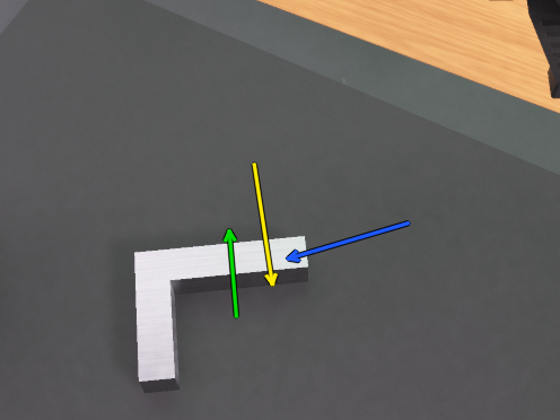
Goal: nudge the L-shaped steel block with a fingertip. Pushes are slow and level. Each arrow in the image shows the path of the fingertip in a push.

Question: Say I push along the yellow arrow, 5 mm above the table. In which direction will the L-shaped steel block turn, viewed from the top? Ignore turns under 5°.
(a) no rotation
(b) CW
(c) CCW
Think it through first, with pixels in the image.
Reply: The push goes from (254, 164) to (272, 284).
In the image, it goes mostly down.
The center of mass is at (198, 292).
The push's line passes right of the center of mass.
Pushing down, right of the center of mass, turns it clockwise.
Answer: b
